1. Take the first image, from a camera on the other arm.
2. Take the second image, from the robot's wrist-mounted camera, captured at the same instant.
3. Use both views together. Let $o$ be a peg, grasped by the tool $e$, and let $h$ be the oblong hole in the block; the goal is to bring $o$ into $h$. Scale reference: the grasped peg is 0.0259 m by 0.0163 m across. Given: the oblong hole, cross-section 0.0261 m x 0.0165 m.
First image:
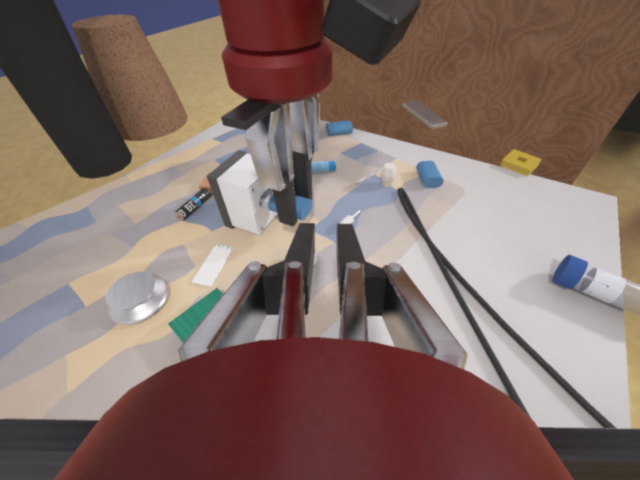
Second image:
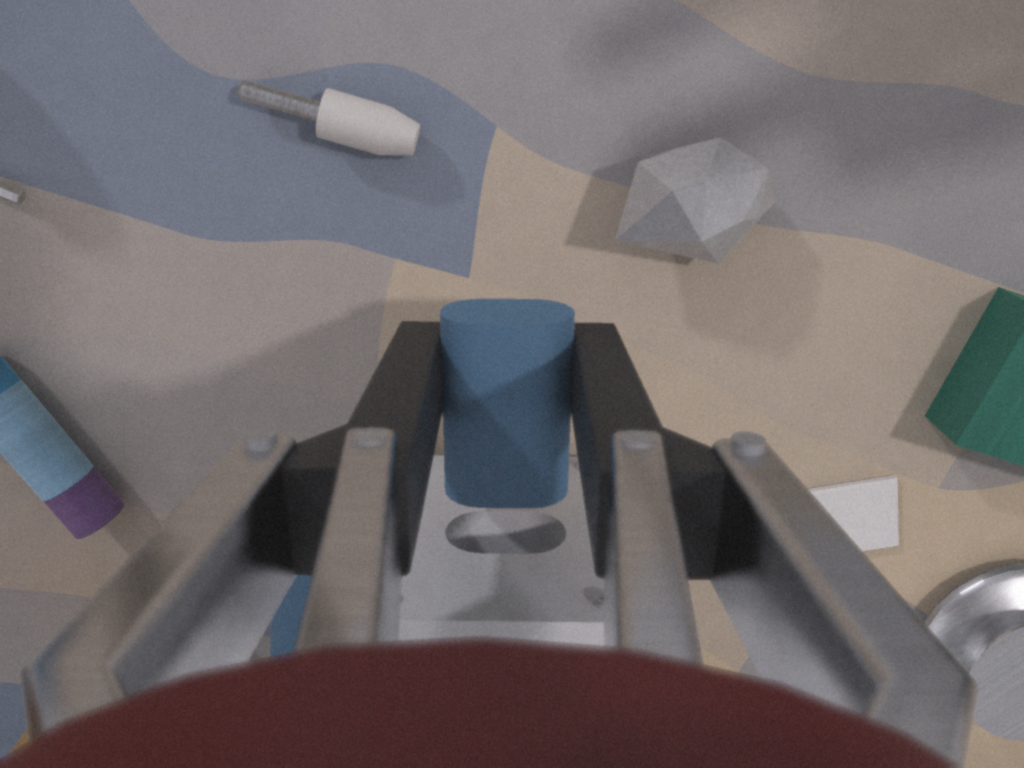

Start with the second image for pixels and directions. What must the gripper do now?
It's lined up and straight, so slide it straight in.
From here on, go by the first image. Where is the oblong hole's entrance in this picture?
(266, 197)
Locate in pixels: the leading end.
(274, 200)
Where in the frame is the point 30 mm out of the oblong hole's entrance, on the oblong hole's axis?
(290, 204)
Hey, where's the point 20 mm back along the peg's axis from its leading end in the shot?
(290, 205)
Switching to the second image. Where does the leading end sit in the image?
(506, 487)
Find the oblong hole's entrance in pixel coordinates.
(505, 531)
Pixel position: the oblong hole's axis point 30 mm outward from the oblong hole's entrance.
(506, 404)
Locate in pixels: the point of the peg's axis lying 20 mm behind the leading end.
(506, 401)
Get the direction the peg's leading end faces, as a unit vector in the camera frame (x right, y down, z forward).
[0.00, 0.92, 0.39]
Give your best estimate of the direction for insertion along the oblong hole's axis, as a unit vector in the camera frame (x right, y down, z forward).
[0.00, 0.92, 0.39]
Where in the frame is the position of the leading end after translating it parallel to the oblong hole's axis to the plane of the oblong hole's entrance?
(506, 531)
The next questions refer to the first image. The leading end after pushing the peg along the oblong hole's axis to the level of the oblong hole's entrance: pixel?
(266, 197)
